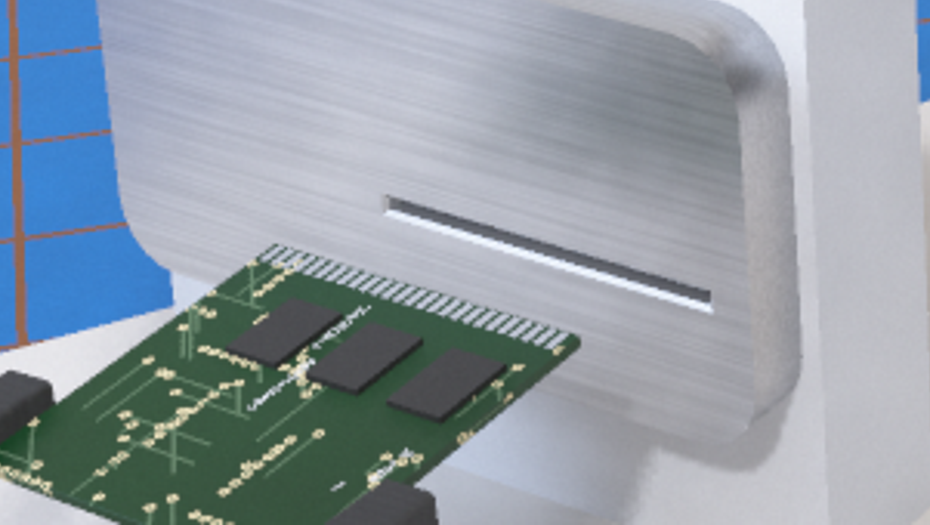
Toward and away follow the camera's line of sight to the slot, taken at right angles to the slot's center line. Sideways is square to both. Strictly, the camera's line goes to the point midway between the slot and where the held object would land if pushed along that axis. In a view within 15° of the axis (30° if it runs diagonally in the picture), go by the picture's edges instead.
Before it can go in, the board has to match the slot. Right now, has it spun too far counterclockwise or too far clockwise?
counterclockwise
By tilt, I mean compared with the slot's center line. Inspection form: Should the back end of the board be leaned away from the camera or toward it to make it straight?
The back end should be leaned 6° toward the camera.
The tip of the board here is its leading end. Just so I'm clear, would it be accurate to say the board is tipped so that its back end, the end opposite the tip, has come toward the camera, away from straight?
No
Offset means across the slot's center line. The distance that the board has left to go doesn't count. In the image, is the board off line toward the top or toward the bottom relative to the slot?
Toward the top
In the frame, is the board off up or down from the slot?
up
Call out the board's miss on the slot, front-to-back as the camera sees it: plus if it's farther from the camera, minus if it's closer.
+1.2 mm
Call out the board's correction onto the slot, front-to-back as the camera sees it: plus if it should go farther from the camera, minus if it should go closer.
-1.2 mm
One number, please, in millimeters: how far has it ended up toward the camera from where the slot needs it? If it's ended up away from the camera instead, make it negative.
-1.2 mm
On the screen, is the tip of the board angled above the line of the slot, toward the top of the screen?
Yes
